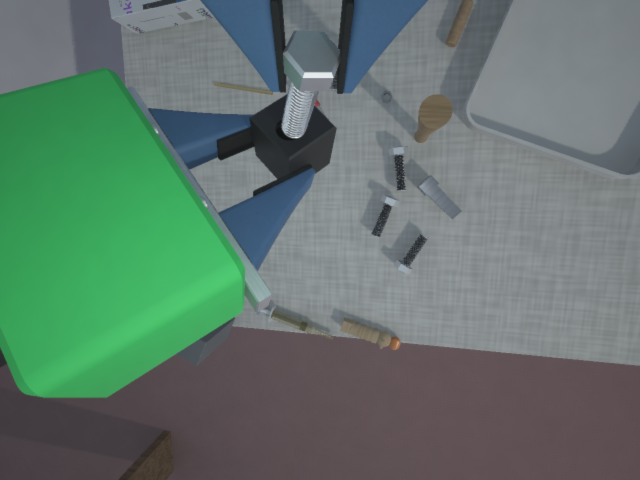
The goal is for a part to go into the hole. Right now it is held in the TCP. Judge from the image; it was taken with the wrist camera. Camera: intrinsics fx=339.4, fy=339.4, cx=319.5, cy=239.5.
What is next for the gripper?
Swing the part's back end 7.9° left and 5.6° away from the camera, pivoting on its leading end. Shift the part 1.8 mm left. Then push it straight in.
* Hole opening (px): (288, 129)
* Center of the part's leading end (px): (293, 127)
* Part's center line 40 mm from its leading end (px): (313, 53)
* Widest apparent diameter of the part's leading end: 24 px
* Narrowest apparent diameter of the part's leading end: 21 px
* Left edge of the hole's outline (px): (275, 128)
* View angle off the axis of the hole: 36.4°
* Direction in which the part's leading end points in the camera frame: [-0.22, 0.22, 0.95]
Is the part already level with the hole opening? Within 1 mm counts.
Yes
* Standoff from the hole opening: 0.9 mm
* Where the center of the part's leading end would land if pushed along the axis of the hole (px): (293, 129)
